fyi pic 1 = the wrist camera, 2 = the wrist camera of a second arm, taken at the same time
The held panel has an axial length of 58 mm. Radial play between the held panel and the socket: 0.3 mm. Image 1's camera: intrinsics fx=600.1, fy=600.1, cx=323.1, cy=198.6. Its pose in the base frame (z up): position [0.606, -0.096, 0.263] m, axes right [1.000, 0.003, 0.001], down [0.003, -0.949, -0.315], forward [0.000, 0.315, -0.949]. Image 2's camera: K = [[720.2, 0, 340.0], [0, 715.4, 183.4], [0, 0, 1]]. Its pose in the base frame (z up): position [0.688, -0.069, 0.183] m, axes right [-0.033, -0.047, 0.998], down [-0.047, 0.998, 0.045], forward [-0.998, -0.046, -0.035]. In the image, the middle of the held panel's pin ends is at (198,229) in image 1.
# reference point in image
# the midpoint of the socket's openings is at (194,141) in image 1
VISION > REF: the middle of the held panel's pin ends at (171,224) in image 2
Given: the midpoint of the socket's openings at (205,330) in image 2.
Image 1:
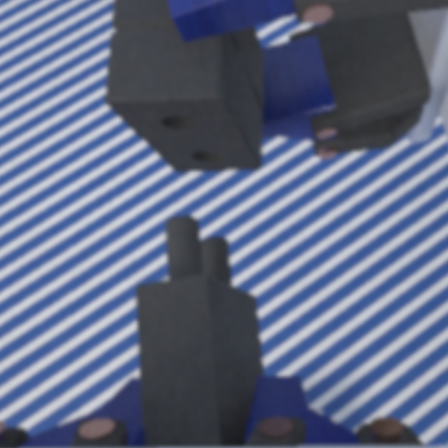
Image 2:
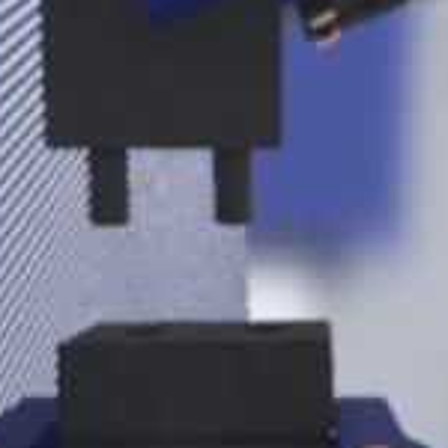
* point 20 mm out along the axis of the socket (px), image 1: (189,248)
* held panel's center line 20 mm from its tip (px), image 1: (207,339)
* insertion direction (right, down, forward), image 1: [-0.01, -0.97, 0.26]
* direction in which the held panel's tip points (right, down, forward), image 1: [-0.14, -0.95, 0.28]
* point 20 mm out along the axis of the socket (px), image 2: (205,194)
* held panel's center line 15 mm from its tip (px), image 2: (170,122)
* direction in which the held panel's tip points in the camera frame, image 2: [0.00, 1.00, 0.09]
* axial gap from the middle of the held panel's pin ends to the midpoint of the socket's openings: 15.7 mm
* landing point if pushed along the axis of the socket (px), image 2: (172,330)
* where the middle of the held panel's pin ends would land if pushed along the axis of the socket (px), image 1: (202,150)
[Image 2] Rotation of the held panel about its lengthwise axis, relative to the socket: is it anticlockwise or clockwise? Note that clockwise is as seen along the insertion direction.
anticlockwise
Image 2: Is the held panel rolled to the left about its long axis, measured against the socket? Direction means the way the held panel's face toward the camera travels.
no
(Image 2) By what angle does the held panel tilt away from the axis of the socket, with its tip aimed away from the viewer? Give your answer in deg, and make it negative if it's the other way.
7
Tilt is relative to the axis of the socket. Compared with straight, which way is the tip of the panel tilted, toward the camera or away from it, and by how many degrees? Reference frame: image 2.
Away from the camera, 7°
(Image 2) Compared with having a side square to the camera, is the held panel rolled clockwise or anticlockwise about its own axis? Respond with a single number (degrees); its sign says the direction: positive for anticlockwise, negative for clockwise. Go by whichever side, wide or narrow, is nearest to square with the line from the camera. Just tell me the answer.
-7
